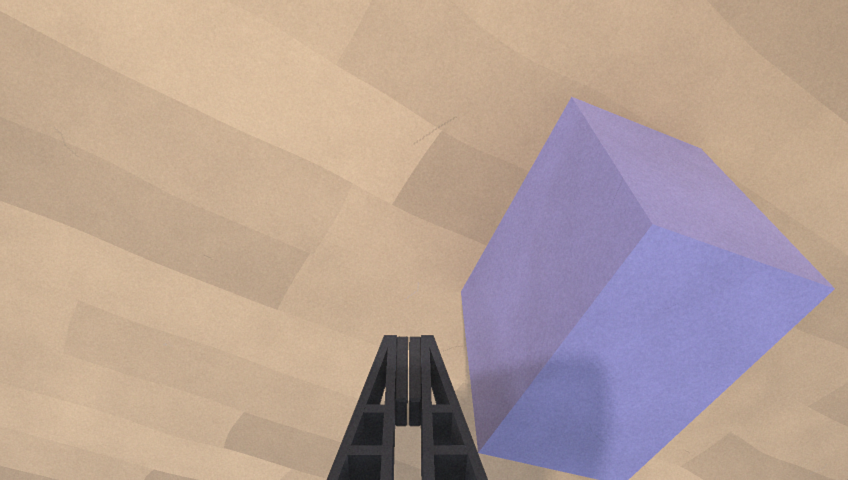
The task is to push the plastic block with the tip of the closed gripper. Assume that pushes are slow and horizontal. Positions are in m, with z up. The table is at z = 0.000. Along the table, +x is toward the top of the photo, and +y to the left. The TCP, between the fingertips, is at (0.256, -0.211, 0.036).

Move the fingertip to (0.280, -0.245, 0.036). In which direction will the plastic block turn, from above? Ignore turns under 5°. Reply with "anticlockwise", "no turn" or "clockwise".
clockwise

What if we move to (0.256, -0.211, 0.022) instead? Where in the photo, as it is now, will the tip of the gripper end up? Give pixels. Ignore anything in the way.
(409, 306)
